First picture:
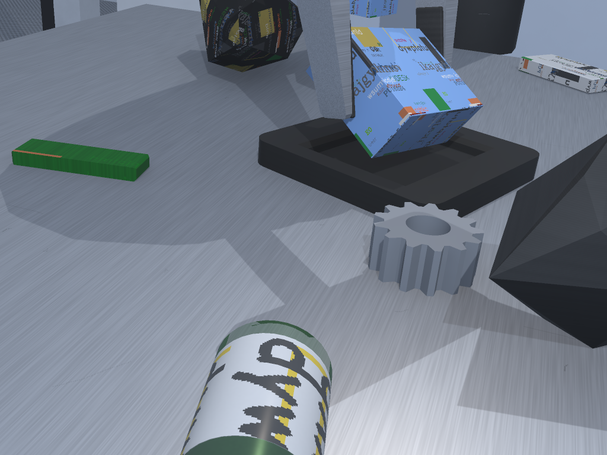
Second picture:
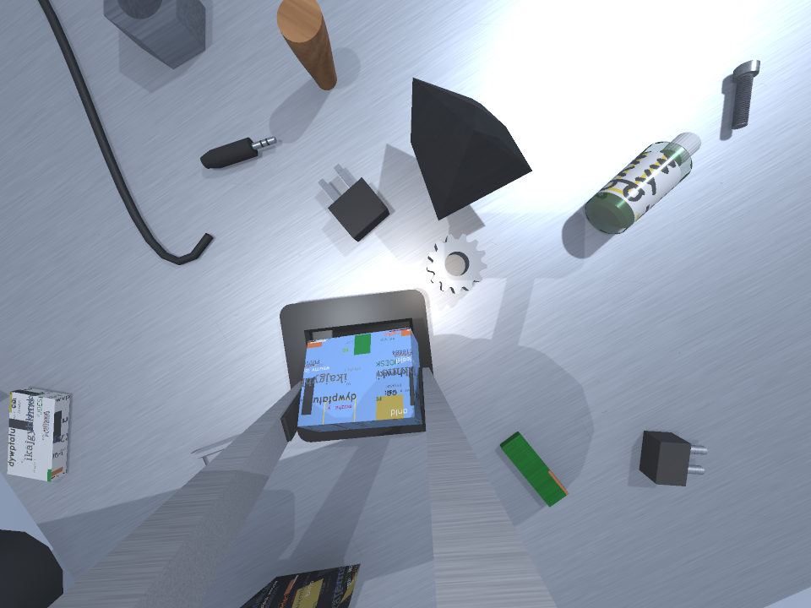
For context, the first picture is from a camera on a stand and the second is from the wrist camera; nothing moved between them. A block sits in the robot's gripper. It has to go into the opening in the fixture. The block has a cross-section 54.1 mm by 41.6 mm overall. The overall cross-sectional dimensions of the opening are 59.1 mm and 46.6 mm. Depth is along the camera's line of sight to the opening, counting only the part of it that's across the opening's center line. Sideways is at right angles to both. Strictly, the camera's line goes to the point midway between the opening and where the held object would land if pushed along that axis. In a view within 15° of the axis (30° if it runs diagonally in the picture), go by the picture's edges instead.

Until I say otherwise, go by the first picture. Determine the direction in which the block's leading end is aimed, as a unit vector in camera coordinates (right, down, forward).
[-0.54, 0.58, 0.61]

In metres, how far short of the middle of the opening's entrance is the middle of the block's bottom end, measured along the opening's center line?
0.014 m

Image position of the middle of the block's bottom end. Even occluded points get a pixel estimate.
[379, 108]

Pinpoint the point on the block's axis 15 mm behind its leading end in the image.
[404, 81]

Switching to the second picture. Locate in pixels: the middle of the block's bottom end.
[370, 386]

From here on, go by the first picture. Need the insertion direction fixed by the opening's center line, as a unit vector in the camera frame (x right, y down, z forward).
[-0.08, 0.89, 0.44]

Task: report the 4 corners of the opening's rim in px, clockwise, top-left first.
[304, 144], [394, 117], [487, 147], [403, 182]

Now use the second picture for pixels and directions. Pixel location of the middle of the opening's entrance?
[363, 367]

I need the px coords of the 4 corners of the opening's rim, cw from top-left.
[307, 333], [408, 321], [418, 400], [319, 410]

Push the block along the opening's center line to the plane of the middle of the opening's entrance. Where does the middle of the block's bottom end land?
[374, 378]

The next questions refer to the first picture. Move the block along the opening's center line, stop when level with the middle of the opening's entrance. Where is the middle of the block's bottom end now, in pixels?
[375, 144]

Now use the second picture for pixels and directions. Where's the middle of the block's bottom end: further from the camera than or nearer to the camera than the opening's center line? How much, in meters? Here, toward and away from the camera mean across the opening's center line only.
0.002 m further

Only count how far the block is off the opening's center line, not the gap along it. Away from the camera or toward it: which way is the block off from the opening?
away

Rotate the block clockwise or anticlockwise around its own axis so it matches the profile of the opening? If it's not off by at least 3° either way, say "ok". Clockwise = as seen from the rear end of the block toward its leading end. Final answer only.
ok

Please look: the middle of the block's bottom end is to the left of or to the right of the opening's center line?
Right

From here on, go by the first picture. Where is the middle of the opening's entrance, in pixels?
[398, 146]

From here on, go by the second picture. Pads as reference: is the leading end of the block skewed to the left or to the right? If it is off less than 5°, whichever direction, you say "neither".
Right

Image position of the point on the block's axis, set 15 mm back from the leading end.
[360, 378]

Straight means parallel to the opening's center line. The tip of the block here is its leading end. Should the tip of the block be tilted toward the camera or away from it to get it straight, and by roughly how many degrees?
Toward the camera, 24°

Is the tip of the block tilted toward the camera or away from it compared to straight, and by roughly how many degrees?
Away from the camera, 24°

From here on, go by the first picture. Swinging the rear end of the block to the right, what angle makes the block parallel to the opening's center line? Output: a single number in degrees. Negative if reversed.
-31

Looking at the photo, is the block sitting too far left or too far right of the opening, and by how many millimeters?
Too far left, 9 mm

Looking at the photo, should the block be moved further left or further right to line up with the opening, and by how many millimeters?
Further right, 9 mm

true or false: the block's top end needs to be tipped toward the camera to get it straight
false

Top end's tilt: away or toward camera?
toward
